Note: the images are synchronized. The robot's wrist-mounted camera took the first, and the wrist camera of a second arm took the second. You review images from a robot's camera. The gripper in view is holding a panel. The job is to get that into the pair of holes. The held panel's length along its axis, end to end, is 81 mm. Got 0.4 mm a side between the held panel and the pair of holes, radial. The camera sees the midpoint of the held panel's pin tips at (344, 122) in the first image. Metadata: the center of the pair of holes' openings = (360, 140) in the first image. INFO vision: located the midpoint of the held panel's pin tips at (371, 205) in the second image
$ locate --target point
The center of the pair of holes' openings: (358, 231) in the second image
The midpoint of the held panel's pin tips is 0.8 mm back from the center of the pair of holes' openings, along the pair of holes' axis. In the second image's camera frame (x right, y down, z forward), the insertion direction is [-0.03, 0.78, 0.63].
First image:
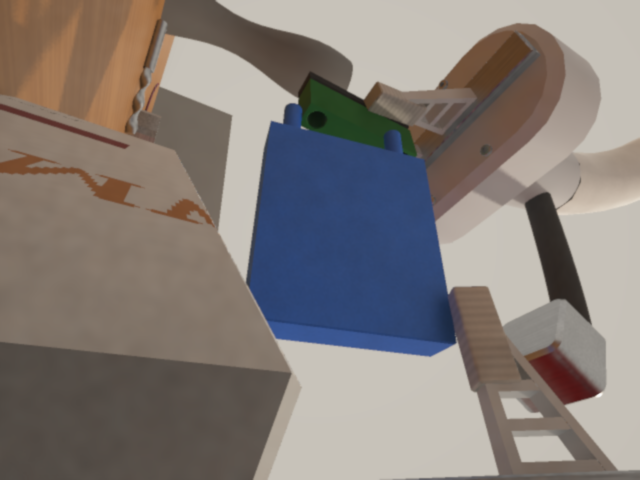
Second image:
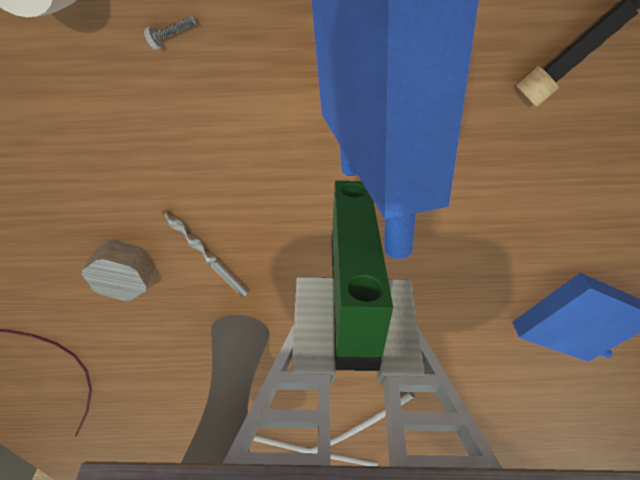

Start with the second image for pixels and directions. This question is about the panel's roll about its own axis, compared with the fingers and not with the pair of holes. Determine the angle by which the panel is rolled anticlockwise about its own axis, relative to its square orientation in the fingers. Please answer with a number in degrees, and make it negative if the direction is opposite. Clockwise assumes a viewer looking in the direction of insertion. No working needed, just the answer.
-16
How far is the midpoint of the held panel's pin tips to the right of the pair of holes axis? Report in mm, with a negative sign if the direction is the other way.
2.6
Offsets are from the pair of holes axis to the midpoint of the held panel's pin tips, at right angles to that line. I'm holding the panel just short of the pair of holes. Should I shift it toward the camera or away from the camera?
I should shift it toward the camera.
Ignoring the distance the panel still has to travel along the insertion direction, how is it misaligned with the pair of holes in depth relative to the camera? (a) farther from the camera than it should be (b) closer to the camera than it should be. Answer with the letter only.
a
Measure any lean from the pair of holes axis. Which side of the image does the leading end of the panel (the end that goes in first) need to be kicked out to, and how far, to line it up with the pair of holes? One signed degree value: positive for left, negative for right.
7°
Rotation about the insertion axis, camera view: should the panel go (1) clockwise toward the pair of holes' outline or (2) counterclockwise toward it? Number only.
1
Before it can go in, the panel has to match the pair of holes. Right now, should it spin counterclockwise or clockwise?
clockwise
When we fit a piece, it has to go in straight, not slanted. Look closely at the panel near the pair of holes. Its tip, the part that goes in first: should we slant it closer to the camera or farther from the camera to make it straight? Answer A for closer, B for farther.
A
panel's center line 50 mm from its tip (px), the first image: (346, 237)
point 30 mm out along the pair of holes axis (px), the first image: (369, 195)
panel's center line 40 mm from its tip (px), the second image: (370, 39)
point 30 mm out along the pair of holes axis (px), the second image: (372, 109)
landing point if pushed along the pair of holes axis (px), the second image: (371, 208)
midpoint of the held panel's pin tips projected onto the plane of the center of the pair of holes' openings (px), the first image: (343, 121)
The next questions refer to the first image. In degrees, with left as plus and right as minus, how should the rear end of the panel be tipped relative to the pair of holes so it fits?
-4°
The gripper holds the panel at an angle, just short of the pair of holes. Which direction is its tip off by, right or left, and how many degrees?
Right, 4 degrees
